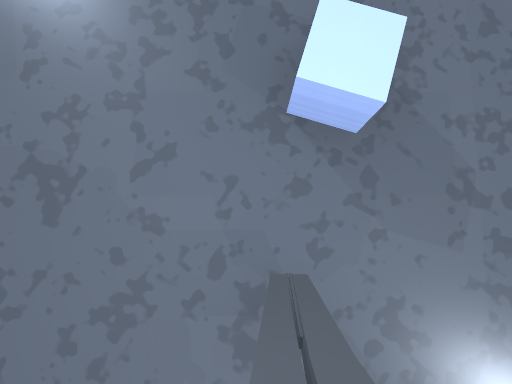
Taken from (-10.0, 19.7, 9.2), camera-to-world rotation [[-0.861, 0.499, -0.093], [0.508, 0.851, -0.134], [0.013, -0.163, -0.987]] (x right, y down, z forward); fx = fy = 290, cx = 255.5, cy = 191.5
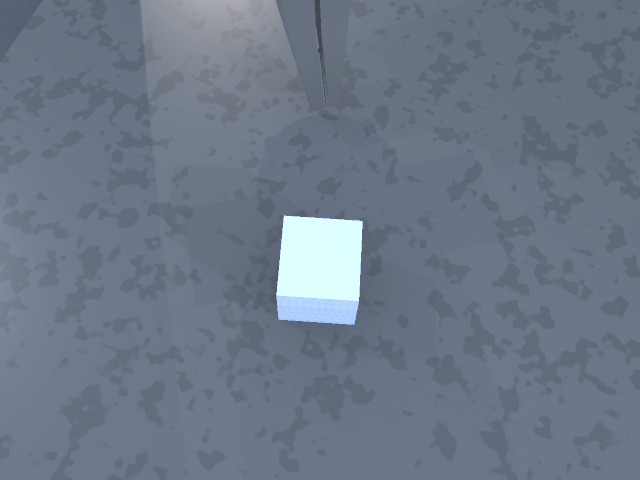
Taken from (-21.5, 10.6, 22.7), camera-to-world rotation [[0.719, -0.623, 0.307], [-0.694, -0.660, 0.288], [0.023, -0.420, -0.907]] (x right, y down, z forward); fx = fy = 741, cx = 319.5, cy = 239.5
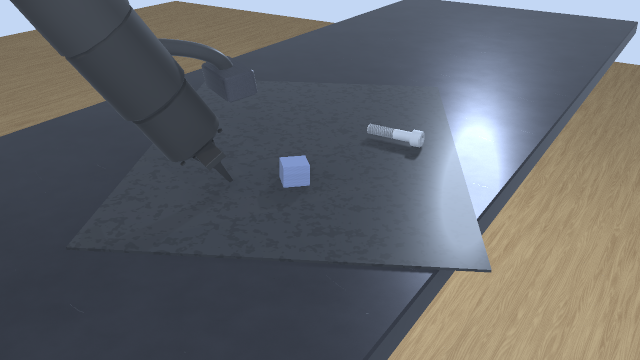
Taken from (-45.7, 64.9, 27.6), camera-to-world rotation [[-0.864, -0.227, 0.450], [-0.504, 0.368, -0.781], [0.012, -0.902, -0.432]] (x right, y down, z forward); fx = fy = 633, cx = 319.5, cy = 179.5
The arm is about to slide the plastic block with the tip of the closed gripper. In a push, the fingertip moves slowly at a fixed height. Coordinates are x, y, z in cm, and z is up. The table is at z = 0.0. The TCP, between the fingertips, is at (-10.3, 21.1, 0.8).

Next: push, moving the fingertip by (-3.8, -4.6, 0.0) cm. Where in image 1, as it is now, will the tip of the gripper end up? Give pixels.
(316, 84)

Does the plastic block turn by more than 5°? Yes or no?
Yes
